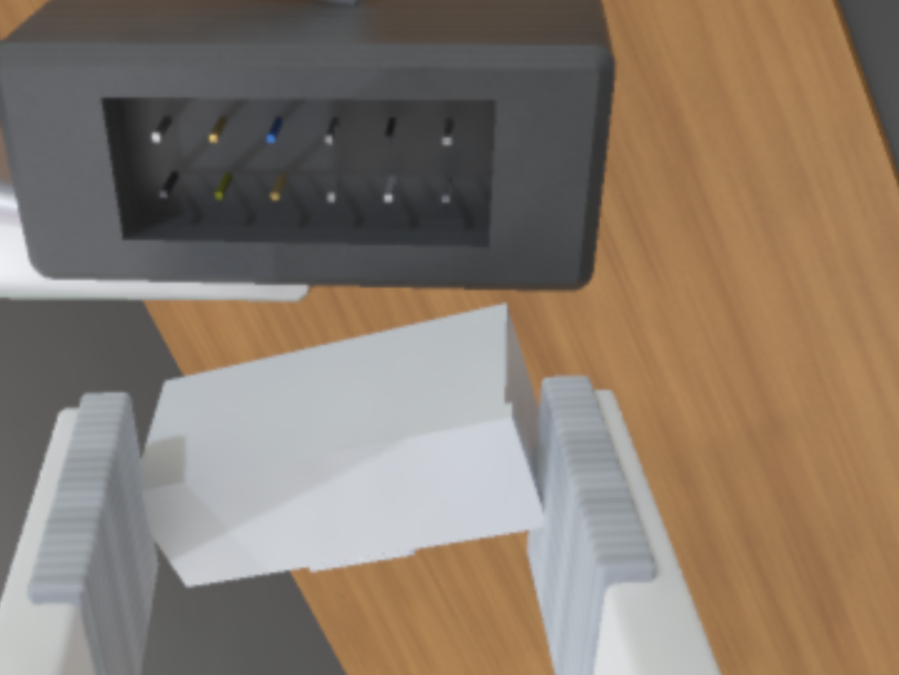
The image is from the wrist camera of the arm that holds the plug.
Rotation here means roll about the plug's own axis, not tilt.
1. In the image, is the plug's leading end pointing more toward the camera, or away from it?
Away
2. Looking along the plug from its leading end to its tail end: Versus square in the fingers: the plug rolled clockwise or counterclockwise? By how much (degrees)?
Clockwise, 18 deg
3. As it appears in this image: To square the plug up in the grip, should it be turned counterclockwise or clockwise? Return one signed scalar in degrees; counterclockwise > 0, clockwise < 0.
-18
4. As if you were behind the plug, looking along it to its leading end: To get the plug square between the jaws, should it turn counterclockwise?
No
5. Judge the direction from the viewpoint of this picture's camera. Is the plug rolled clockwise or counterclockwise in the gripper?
Counterclockwise
